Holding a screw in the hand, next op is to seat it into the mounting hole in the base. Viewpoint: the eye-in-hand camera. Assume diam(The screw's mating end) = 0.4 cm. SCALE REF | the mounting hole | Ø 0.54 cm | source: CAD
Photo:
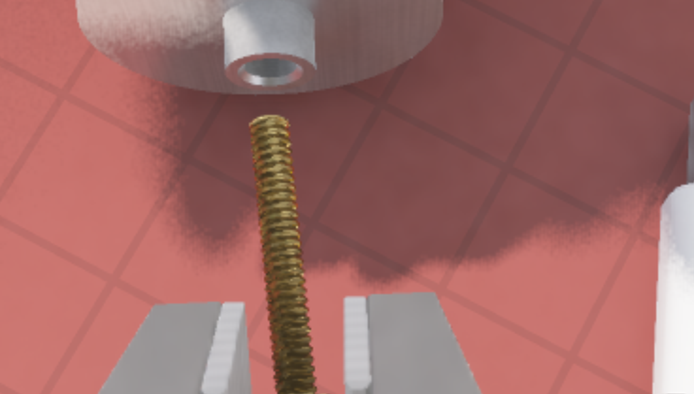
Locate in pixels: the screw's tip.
[269, 123]
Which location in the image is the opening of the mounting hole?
[270, 72]
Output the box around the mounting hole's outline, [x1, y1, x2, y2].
[243, 61, 296, 83]
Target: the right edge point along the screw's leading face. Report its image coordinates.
[288, 122]
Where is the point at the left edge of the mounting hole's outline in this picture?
[243, 72]
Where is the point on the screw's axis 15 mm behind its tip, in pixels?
[283, 265]
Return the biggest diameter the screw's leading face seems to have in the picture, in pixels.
40
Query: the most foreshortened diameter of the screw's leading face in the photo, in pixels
19
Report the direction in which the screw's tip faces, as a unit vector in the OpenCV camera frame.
[-0.12, -0.94, 0.31]
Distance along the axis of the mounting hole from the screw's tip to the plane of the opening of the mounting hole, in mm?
7.1 mm
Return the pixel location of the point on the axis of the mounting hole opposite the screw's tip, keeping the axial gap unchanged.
[272, 138]
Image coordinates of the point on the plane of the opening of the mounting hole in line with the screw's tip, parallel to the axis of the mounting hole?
[266, 56]
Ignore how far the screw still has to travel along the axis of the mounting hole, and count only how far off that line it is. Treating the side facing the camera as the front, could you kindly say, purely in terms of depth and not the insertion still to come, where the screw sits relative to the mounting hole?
In front of it
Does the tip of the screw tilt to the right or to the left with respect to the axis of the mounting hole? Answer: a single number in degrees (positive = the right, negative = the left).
-3
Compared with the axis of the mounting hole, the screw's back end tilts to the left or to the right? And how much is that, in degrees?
3 deg right
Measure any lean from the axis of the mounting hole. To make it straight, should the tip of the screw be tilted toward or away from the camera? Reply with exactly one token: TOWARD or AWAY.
TOWARD
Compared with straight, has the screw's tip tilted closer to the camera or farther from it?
Farther from the camera.
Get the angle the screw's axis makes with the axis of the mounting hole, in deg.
7
